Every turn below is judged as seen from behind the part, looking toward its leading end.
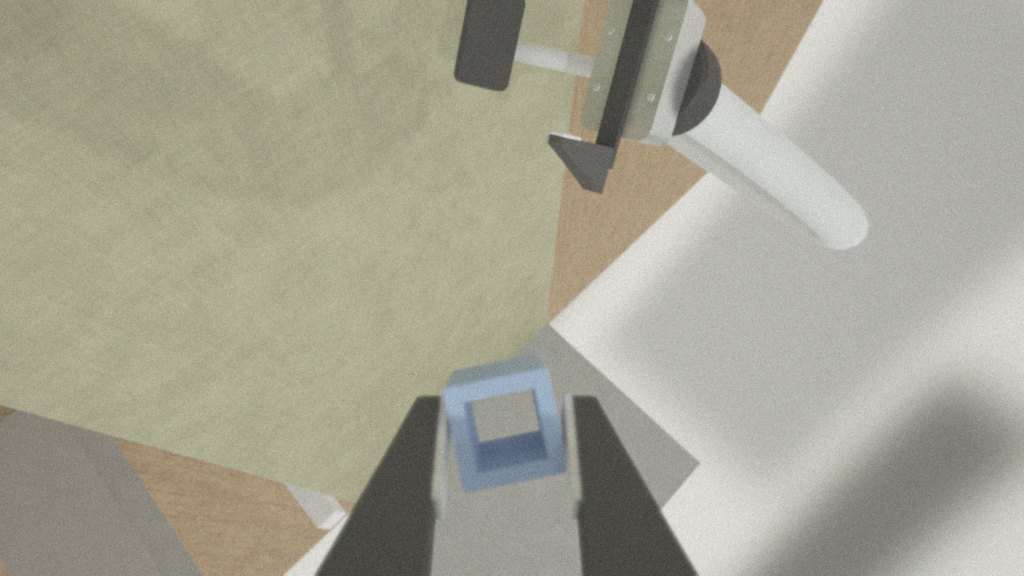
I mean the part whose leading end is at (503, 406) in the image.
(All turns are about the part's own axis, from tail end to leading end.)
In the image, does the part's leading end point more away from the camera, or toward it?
Away
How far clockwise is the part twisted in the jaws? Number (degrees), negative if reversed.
-11
